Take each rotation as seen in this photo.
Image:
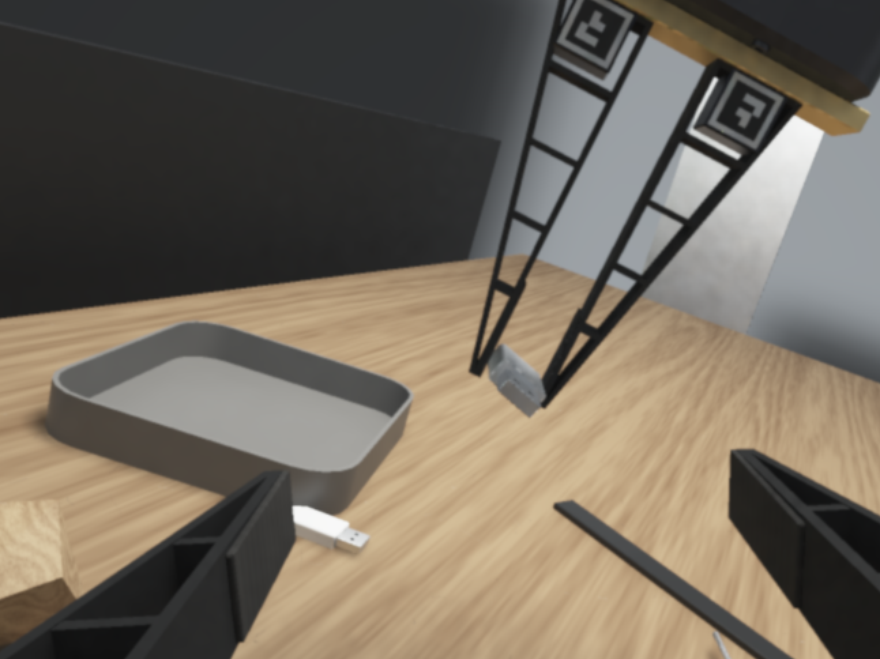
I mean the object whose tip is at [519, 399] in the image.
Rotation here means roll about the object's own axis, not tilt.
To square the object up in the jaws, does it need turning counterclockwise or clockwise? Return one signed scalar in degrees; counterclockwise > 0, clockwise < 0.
15.9
